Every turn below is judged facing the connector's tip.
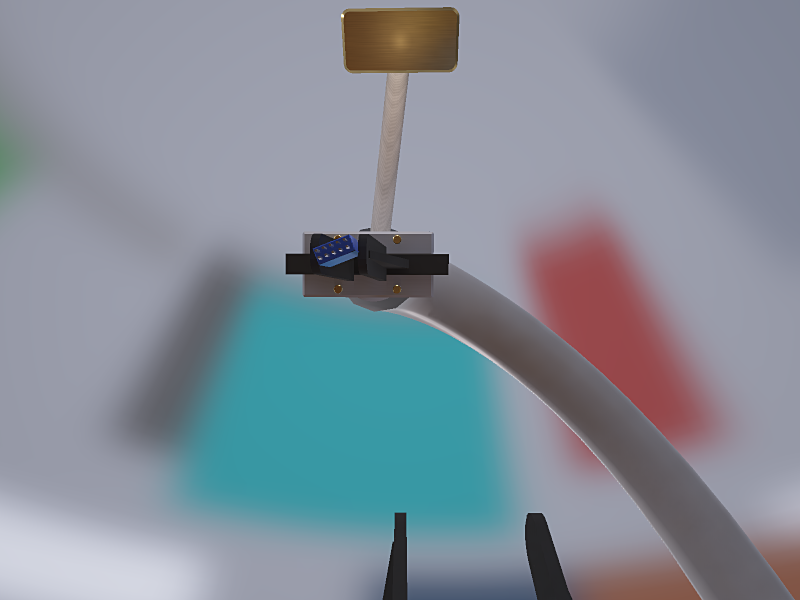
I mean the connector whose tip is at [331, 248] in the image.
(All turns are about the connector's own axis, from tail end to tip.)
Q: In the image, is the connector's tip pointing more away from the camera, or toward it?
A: toward

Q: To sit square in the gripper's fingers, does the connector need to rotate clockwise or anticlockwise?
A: clockwise

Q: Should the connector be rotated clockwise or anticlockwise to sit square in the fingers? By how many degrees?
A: 21 degrees clockwise
